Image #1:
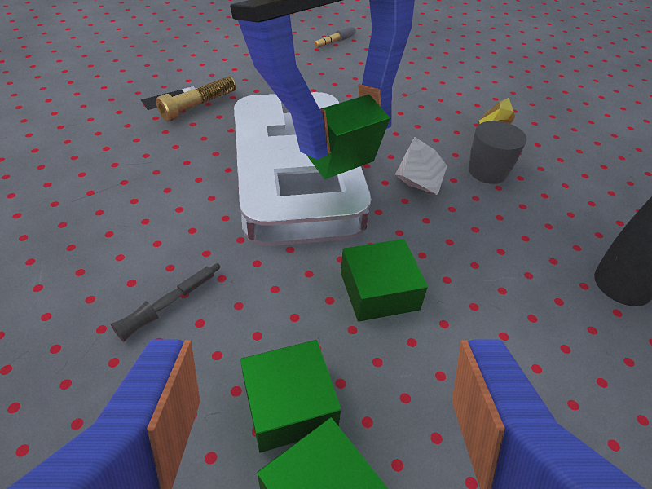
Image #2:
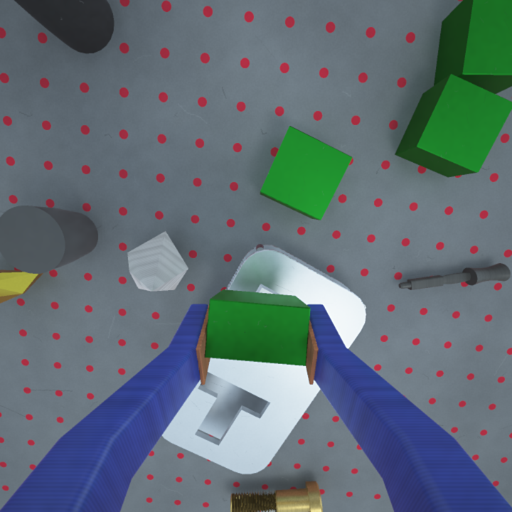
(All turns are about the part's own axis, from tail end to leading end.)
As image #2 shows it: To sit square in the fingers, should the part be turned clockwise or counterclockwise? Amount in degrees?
4.8° counterclockwise
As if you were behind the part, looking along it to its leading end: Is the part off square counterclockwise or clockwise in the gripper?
Clockwise
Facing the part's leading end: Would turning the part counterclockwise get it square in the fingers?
No
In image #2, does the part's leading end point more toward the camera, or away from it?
Away
